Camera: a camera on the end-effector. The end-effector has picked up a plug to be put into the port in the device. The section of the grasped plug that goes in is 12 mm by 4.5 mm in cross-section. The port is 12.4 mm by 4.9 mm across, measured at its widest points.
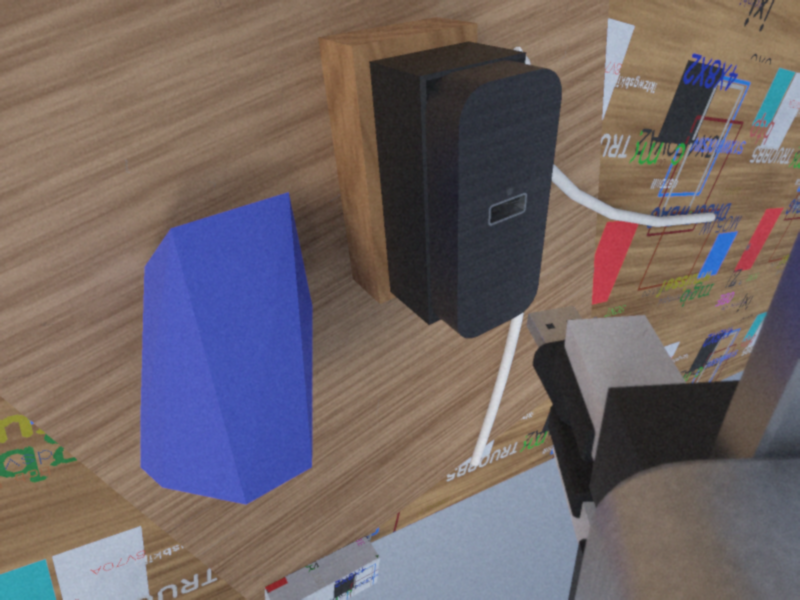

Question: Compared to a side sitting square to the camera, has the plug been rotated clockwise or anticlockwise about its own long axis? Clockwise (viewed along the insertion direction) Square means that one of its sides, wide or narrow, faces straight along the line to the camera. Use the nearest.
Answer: Clockwise

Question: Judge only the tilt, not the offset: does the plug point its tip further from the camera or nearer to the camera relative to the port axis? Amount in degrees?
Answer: Further, 13°

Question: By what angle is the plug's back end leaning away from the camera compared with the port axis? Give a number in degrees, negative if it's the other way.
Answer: -13

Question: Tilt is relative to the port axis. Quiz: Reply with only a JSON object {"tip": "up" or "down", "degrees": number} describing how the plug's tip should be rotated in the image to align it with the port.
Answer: {"tip": "down", "degrees": 18}

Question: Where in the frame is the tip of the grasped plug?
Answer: (549, 315)

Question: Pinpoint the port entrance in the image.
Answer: (507, 209)

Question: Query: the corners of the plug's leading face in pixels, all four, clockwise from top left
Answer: (528, 312), (573, 304), (570, 317), (525, 325)

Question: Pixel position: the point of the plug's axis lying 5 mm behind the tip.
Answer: (557, 328)

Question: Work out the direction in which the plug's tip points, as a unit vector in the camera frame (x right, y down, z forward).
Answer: [-0.20, -0.67, 0.72]

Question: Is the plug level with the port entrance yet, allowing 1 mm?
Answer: No

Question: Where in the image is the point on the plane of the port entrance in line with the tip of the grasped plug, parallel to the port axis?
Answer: (482, 271)

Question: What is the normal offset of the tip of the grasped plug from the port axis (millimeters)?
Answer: 19 mm
